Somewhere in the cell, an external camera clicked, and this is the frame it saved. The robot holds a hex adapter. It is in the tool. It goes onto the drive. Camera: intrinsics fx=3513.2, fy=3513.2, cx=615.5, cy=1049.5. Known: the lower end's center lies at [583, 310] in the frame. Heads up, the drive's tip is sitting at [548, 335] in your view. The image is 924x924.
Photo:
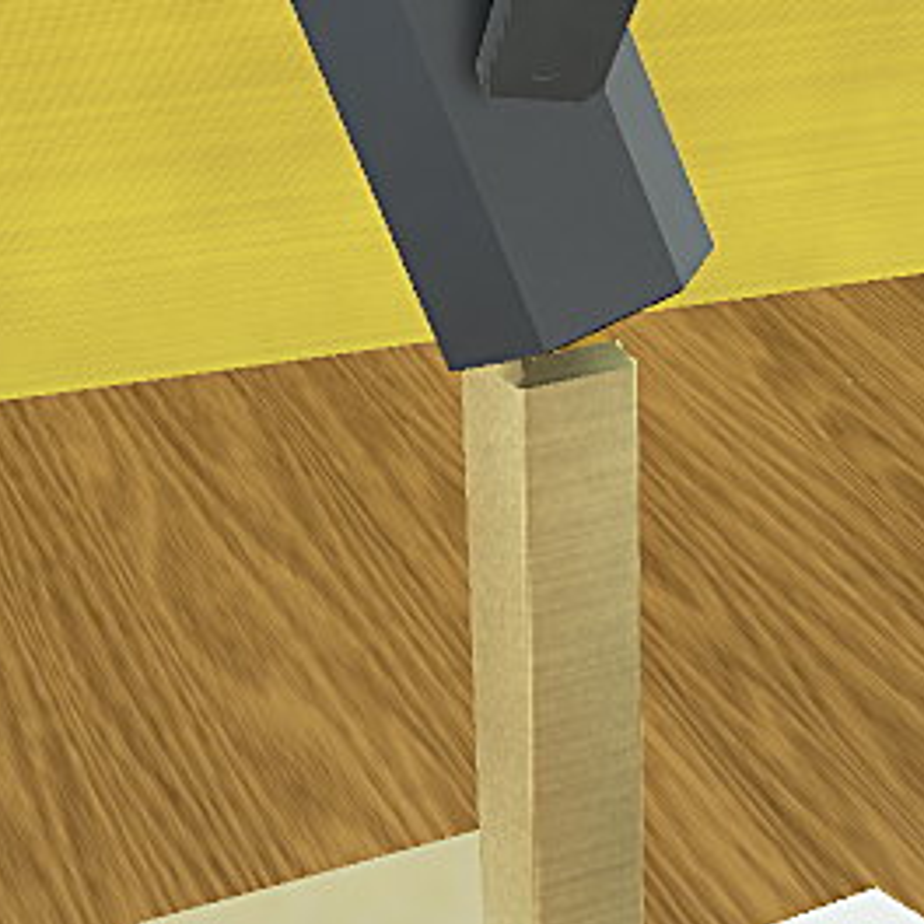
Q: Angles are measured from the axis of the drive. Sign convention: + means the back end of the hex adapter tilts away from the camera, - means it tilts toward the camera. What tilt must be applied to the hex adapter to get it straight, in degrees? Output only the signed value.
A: -9
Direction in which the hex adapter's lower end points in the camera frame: [0.38, 0.85, 0.37]
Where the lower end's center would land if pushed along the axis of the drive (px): [584, 362]
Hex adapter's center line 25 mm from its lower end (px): [475, 47]
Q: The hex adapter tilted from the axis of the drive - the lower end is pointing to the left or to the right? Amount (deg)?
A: Right, 21°
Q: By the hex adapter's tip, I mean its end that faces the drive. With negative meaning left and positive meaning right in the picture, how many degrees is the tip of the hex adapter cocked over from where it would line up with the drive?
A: 21°
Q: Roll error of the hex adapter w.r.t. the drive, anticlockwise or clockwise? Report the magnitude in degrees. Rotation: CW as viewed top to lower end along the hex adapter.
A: Clockwise, 12°
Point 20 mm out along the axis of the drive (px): [542, 123]
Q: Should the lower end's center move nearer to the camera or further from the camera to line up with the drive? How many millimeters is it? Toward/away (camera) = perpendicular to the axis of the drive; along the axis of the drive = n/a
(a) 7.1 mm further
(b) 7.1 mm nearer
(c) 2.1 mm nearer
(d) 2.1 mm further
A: a
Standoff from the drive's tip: 4.9 mm
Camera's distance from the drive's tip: 33.4 cm
